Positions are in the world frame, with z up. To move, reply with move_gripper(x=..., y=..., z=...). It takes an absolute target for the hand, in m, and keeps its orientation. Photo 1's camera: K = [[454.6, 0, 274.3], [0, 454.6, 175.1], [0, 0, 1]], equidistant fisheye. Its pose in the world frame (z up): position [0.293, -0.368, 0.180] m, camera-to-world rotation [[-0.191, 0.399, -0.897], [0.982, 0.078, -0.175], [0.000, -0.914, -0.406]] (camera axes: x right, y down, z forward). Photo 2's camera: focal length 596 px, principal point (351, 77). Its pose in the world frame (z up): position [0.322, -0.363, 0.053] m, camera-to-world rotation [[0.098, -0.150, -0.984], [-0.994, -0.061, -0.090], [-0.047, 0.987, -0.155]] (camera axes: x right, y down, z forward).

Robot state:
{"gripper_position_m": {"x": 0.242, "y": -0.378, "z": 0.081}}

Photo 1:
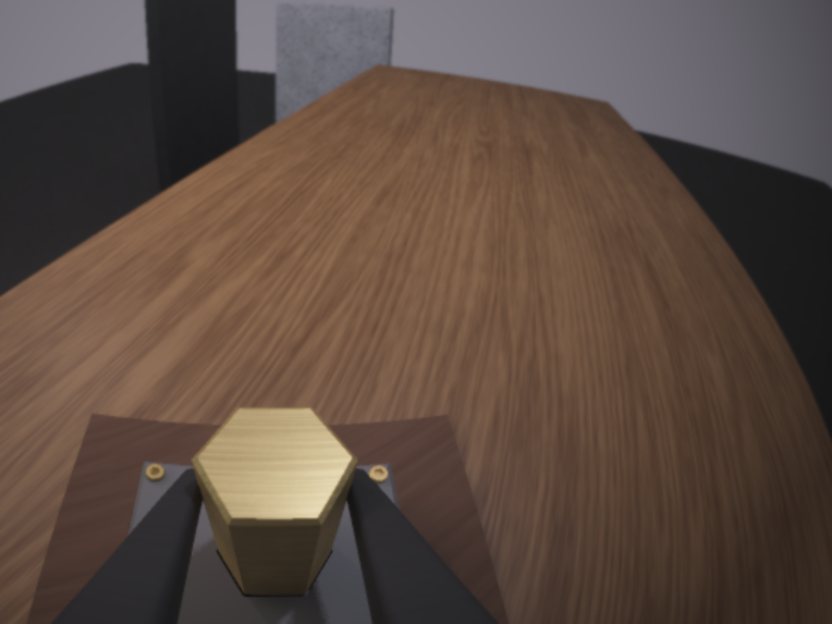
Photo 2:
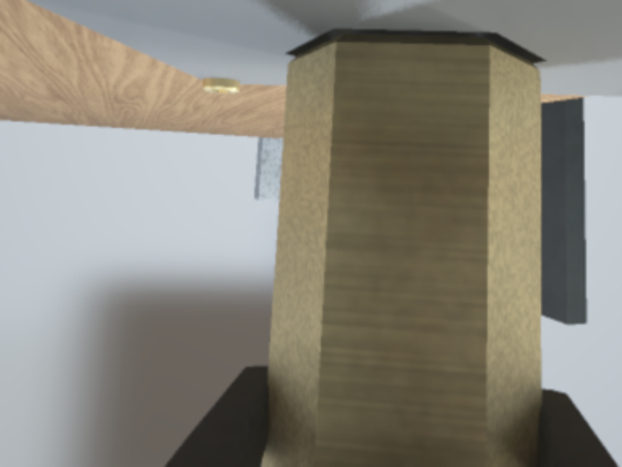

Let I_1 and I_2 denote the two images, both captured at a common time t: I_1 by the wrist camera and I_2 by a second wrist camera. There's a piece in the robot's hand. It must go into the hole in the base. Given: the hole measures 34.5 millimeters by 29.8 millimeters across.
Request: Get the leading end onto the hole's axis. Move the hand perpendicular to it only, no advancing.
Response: move_gripper(x=0.242, y=-0.378, z=0.081)
